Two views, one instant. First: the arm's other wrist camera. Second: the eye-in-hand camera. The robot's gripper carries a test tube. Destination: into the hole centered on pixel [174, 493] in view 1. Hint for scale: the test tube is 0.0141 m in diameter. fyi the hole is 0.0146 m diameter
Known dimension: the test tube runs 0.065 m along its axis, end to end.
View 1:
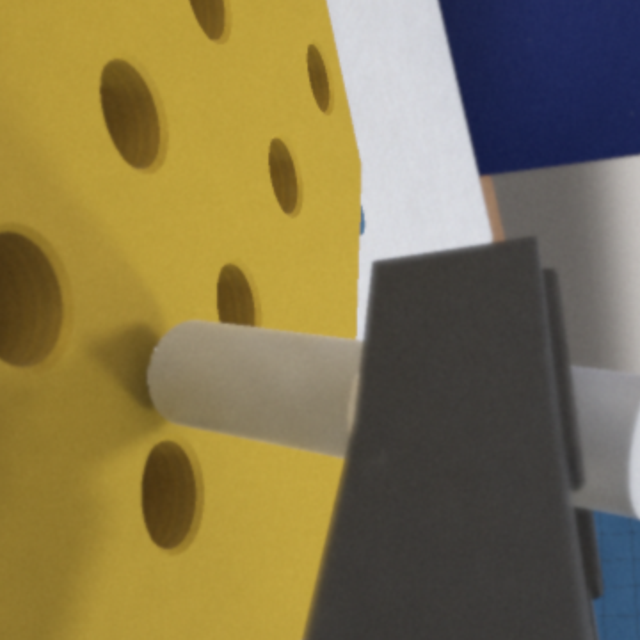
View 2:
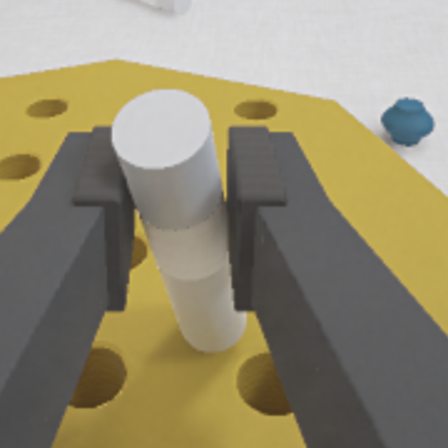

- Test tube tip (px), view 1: (186, 372)
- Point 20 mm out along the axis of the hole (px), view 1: (314, 483)
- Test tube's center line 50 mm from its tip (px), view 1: (519, 426)
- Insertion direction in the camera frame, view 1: [-0.98, 0.10, 0.17]
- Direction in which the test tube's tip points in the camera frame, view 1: [-0.87, -0.10, 0.48]
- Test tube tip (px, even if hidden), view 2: (213, 319)
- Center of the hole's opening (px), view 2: (273, 379)
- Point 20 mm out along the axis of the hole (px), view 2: (276, 302)
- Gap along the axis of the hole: 0.0039 m
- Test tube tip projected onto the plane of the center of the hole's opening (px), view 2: (213, 333)
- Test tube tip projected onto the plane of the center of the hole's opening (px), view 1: (159, 374)
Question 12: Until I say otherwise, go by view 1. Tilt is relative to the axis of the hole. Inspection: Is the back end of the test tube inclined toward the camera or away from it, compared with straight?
The back end is inclined 18° toward the camera.
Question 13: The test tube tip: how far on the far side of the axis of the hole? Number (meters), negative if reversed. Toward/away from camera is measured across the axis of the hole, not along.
-0.0020
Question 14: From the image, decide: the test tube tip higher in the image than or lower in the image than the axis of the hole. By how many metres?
Higher, 0.0161 m
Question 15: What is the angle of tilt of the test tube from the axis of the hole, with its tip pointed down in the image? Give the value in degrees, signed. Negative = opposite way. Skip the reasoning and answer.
-12
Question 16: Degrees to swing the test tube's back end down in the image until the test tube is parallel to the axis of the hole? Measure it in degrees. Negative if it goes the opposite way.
-12
